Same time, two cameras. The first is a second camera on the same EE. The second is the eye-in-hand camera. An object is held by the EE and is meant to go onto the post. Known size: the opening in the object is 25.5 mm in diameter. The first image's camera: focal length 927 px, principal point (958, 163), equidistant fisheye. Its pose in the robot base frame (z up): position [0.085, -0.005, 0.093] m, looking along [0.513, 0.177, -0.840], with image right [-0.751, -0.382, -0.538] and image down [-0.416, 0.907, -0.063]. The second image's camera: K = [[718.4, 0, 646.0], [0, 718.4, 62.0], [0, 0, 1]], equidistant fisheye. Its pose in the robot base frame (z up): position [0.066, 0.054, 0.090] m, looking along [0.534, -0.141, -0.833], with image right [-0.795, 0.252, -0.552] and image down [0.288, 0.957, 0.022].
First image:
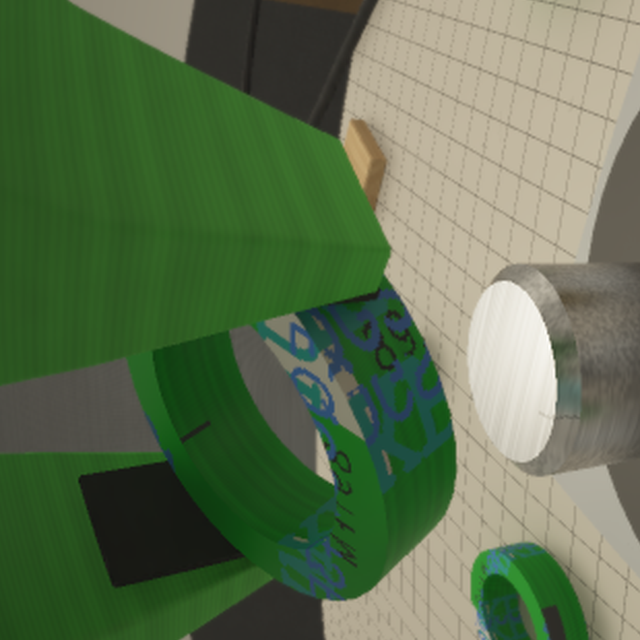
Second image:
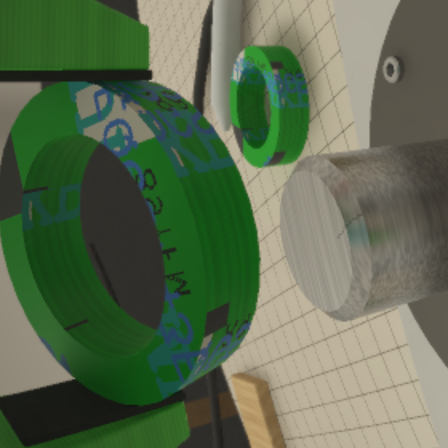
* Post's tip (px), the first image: (508, 372)
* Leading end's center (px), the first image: (310, 375)
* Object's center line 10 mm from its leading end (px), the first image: (237, 422)
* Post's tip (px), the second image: (312, 241)
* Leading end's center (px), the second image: (144, 231)
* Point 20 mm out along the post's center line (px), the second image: (188, 266)
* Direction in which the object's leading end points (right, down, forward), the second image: [0.07, 0.00, 1.00]
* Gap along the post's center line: 26.6 mm
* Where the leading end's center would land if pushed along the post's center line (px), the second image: (320, 203)
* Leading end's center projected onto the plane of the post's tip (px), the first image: (536, 359)
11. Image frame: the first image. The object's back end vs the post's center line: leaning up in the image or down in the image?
Down
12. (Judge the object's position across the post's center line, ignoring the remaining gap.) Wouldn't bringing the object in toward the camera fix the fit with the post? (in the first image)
No
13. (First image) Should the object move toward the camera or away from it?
away
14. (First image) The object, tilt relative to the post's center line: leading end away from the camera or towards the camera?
Away
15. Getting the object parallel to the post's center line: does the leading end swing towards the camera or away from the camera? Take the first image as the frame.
Towards
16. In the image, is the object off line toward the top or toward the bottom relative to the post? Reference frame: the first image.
Toward the top
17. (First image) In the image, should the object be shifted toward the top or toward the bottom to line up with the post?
Toward the bottom
